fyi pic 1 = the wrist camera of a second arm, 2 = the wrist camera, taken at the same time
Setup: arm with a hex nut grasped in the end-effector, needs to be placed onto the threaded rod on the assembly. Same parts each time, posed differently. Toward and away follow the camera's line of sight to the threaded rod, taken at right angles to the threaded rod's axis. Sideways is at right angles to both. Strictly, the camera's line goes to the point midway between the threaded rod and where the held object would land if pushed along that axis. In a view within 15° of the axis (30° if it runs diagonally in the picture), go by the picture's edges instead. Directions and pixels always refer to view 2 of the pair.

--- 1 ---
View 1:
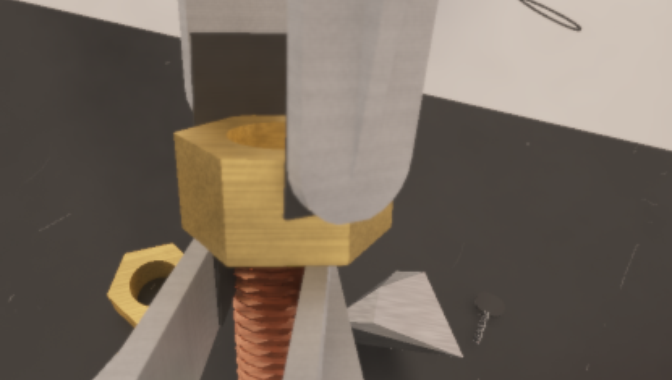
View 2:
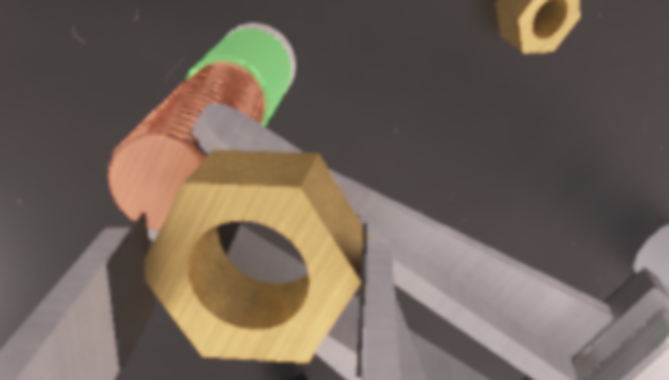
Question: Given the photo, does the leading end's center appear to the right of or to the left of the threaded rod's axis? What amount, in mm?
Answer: 26 mm right

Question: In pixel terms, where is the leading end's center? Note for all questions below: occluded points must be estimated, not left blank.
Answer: (271, 234)

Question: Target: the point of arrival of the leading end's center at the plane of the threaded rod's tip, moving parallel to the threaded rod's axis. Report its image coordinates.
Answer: (274, 227)

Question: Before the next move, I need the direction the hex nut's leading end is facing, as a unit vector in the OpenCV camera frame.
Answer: [0.08, -0.45, 0.89]

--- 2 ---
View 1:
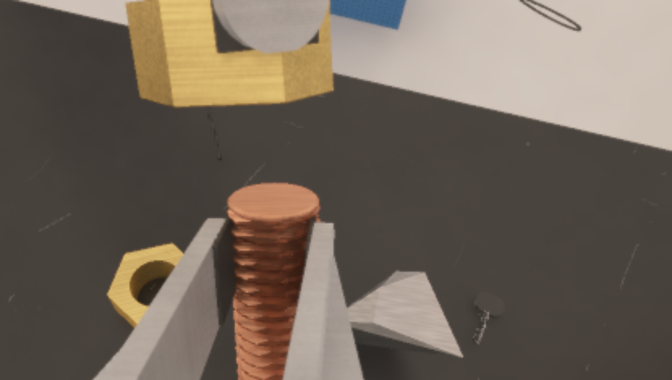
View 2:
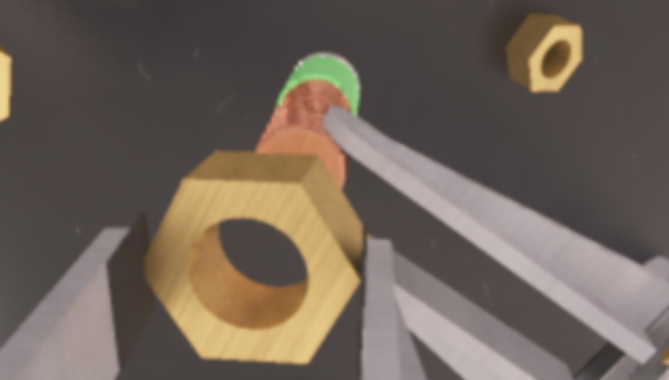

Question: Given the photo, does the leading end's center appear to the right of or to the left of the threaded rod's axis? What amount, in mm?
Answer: 1 mm left

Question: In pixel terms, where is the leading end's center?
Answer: (272, 237)

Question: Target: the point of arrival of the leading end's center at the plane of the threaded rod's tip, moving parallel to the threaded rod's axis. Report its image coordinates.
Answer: (285, 199)

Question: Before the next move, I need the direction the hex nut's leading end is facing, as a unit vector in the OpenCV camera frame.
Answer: [0.10, -0.40, 0.91]

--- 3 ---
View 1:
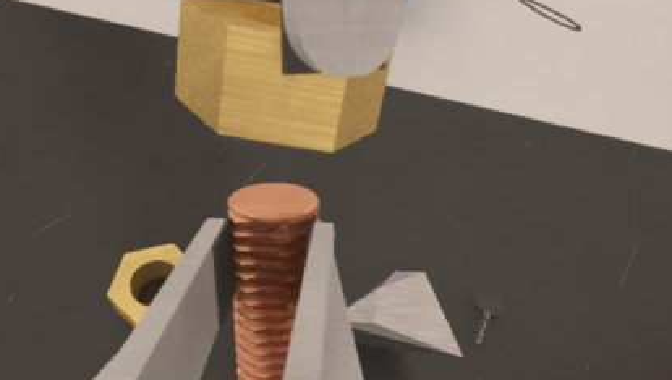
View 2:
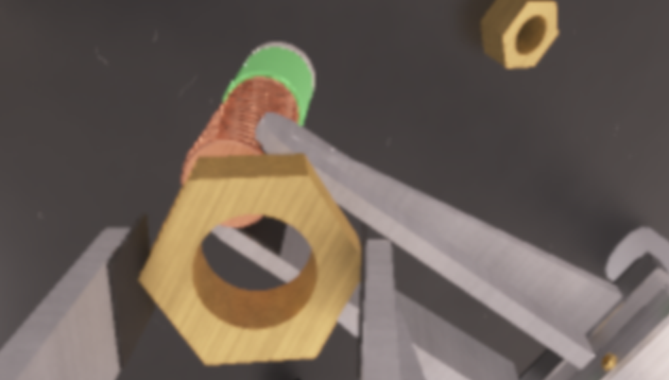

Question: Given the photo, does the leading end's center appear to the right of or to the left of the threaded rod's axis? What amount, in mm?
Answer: 11 mm right

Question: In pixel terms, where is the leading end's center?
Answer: (257, 240)

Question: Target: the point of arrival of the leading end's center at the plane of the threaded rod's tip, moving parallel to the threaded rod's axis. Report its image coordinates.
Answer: (270, 198)

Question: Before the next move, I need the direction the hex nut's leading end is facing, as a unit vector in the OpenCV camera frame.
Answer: [-0.14, -0.35, 0.93]

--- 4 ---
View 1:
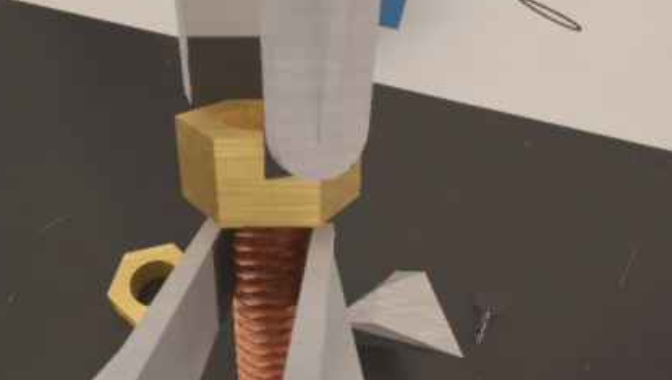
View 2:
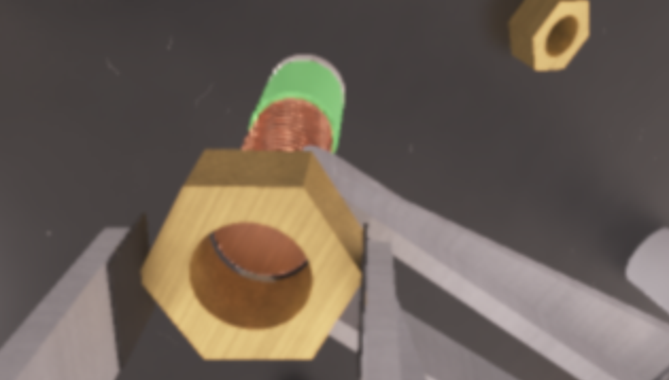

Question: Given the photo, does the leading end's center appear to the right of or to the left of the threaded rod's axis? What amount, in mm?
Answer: 0 mm

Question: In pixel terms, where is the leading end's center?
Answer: (264, 232)

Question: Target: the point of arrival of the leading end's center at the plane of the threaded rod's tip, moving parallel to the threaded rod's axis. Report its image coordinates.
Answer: (265, 232)

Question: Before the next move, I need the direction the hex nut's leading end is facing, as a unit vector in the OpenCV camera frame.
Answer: [-0.01, -0.47, 0.88]

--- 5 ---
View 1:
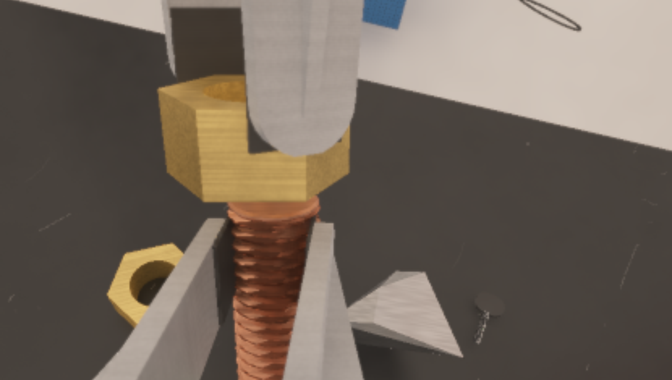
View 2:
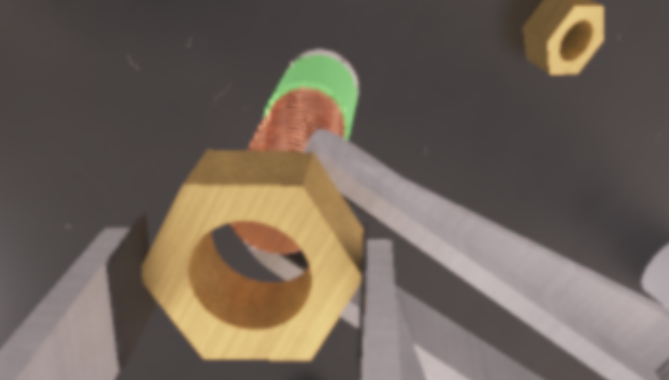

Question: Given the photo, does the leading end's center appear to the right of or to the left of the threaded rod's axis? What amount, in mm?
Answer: 0 mm

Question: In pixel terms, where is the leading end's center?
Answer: (266, 234)

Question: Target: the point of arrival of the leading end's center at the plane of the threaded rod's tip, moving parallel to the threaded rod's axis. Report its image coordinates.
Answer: (271, 221)

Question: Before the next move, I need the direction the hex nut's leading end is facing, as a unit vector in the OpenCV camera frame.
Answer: [0.01, -0.45, 0.89]
